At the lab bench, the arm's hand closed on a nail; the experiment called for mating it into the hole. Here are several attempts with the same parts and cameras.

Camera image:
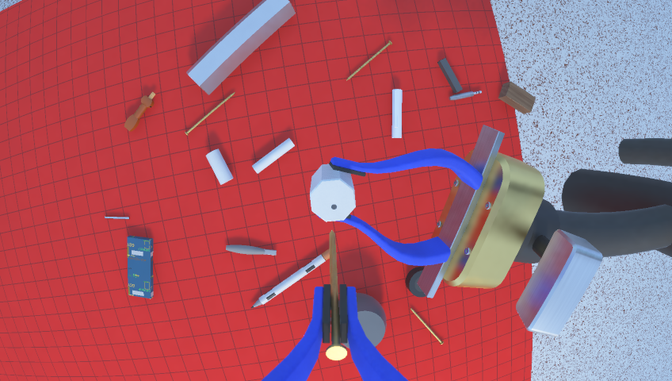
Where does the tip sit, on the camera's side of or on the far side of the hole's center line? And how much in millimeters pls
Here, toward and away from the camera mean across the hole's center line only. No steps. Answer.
Camera's side, 0.2 mm
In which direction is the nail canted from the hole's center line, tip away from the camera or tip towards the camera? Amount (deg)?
Towards, 4°
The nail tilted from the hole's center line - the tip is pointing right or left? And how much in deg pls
0°
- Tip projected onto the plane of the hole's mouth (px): (331, 206)

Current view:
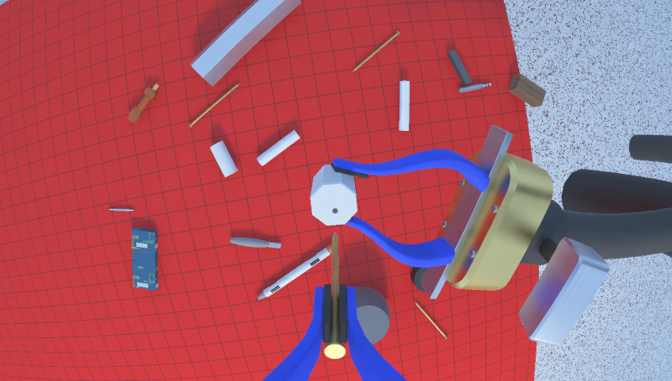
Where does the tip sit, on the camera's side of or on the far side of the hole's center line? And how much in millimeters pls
0.0 mm
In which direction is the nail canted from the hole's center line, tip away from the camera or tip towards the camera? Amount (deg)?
0°
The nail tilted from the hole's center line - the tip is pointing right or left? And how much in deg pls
0°
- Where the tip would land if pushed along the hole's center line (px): (335, 210)

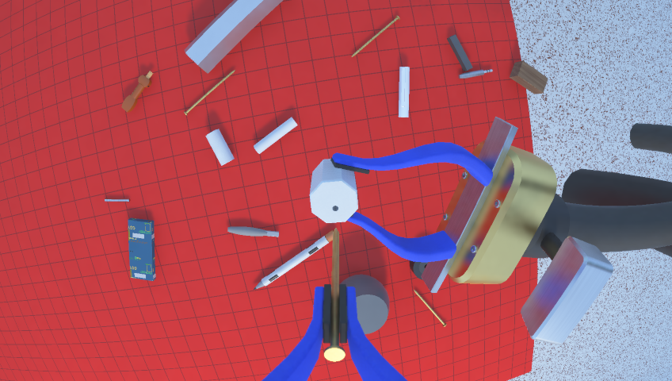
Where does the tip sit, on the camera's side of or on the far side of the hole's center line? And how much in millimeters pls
Far side, 0.1 mm
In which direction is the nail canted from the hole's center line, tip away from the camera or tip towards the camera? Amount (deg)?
0°
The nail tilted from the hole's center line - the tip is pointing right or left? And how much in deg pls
Right, 1°
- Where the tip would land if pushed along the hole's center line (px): (335, 208)

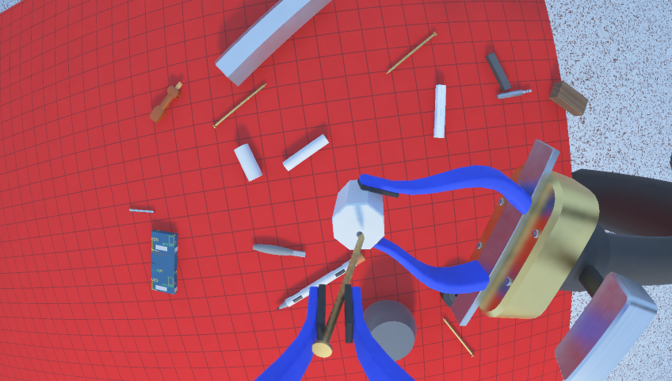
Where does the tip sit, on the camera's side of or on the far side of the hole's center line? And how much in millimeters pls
Camera's side, 1.3 mm
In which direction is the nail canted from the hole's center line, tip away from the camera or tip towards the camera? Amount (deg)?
0°
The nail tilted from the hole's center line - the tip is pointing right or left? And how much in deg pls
Right, 8°
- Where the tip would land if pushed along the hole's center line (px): (363, 232)

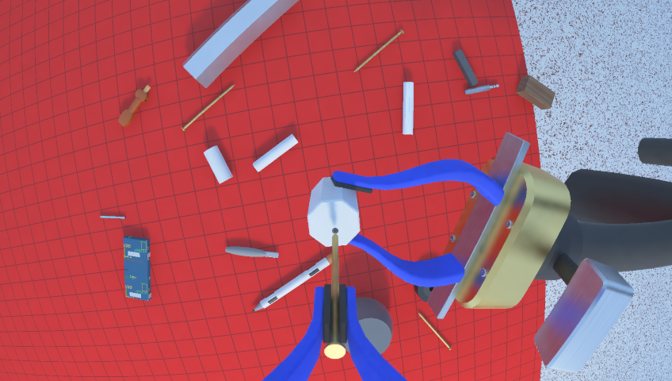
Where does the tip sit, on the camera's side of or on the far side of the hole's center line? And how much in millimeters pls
0.0 mm
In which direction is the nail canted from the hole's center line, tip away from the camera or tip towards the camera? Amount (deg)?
0°
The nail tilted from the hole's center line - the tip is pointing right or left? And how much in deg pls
0°
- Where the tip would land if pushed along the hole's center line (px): (335, 230)

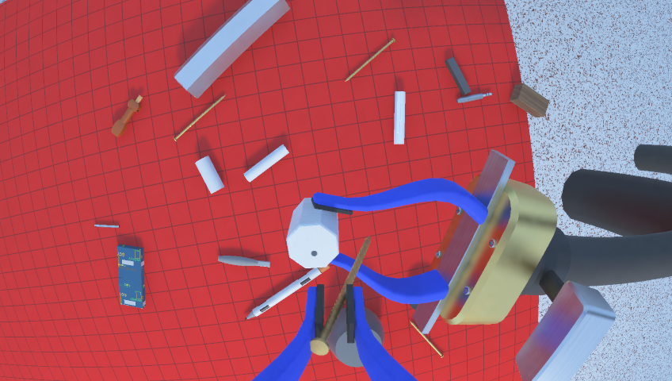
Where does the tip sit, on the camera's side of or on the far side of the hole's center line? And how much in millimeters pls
Camera's side, 8.7 mm
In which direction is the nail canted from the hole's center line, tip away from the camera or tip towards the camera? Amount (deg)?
Away, 2°
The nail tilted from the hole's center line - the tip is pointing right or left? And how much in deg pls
Right, 16°
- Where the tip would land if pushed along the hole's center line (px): (369, 235)

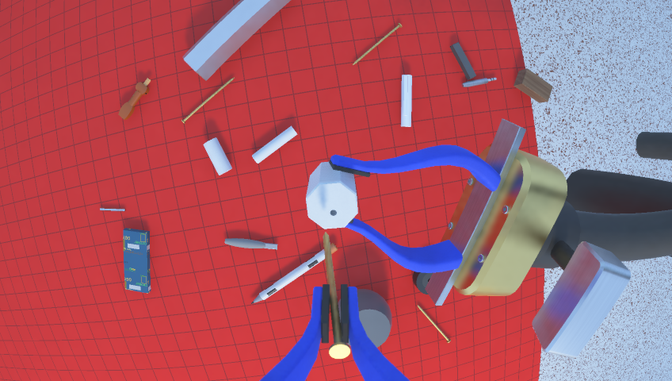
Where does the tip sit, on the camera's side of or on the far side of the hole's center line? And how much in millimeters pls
Far side, 6.6 mm
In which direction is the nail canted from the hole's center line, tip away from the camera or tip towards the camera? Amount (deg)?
0°
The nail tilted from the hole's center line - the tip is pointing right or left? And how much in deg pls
Left, 4°
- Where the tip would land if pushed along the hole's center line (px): (325, 225)

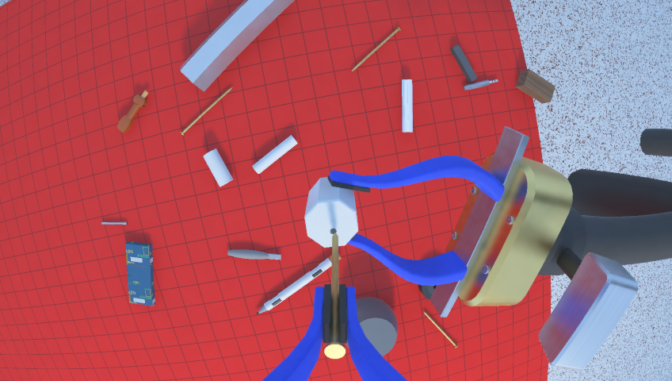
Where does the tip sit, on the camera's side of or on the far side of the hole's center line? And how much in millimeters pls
Far side, 0.7 mm
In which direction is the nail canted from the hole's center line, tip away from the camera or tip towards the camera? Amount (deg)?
0°
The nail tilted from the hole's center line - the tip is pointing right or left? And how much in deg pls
0°
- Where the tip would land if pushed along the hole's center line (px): (335, 232)
